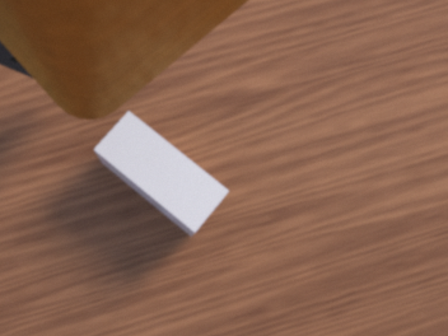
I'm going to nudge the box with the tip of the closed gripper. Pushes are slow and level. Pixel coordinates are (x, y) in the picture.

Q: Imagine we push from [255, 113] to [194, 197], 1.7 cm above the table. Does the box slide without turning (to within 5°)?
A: No.
